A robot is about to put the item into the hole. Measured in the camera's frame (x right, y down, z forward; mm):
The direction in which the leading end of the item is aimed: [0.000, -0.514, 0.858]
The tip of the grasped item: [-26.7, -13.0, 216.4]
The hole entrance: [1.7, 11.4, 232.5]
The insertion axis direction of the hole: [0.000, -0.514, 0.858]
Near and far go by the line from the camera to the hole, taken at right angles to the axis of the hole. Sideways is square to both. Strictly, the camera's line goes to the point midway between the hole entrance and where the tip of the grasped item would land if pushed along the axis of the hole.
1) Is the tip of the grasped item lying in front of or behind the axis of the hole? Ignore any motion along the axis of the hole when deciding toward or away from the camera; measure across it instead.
In front

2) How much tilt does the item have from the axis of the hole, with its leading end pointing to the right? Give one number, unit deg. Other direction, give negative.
0

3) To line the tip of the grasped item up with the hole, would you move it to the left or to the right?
Right
